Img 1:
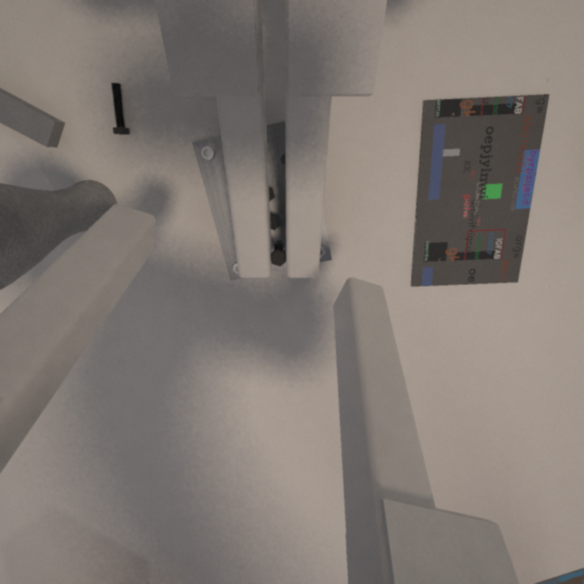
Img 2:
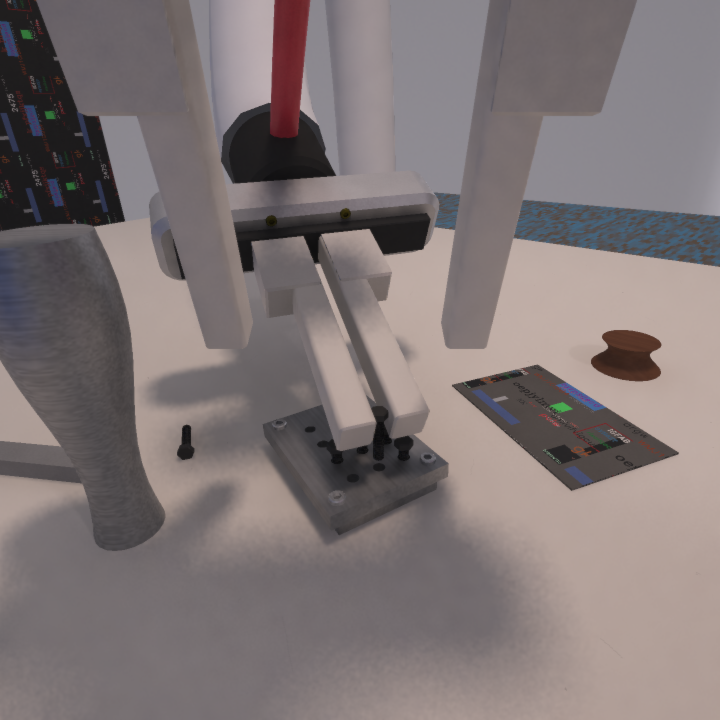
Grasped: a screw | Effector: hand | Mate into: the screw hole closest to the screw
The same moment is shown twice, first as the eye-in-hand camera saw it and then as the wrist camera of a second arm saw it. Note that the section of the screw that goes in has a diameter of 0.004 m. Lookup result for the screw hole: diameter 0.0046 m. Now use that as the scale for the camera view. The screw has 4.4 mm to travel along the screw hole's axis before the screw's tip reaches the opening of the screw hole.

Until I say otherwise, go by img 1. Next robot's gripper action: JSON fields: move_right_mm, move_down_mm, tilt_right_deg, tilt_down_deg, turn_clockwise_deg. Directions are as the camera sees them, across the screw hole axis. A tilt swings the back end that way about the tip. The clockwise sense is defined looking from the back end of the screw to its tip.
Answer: {"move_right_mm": 0.1, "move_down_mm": -0.1, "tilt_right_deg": -1, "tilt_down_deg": 1, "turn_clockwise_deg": 0}
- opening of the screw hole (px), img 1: (279, 244)
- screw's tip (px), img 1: (278, 247)
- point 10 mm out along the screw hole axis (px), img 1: (278, 250)
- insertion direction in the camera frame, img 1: [0.00, -0.33, 0.94]
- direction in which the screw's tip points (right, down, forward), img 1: [-0.02, -0.32, 0.95]
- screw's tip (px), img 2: (378, 457)
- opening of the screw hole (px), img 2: (379, 467)
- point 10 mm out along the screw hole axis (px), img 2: (378, 444)
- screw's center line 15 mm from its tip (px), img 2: (378, 422)
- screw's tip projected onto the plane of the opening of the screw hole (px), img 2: (378, 467)
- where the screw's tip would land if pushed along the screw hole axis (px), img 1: (278, 245)
